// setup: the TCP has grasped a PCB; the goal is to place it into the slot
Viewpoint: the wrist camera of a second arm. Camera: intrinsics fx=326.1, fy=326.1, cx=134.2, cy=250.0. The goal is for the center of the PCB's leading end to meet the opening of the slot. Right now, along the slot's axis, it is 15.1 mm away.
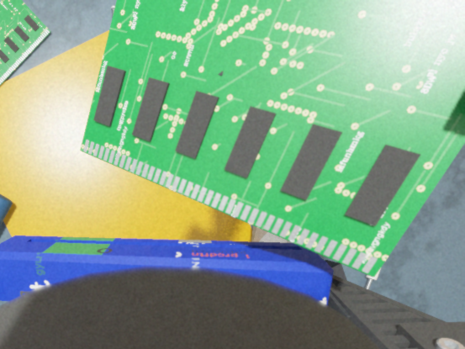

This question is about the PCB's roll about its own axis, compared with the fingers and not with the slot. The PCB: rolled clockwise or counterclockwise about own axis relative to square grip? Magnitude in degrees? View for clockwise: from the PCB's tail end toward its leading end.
counterclockwise, 11.6 degrees
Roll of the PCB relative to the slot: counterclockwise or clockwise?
clockwise
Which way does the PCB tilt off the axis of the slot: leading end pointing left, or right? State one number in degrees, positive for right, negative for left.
-19.6
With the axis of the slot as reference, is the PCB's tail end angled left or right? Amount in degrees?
right, 19.6 degrees
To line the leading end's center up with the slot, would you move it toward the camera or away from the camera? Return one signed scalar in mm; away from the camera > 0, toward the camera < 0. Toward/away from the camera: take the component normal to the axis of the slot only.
10
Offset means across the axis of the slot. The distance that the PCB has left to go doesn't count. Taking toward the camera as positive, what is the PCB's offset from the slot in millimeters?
10 mm
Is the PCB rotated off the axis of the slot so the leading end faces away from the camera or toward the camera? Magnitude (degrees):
away, 1.0 degrees
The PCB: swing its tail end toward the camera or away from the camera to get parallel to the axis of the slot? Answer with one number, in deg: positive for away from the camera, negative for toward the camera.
1.0
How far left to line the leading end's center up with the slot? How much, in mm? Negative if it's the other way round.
13
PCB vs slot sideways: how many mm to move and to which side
13 mm, left
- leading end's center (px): [199, 202]
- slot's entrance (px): [154, 243]
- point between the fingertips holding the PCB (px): [326, 92]
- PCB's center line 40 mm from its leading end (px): [268, 32]
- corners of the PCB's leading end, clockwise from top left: [84, 152], [87, 153], [363, 271], [363, 273]
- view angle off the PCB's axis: 80.4 degrees
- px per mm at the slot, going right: 3.2
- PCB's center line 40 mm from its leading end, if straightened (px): [206, 25]
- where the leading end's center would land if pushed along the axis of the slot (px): [197, 255]
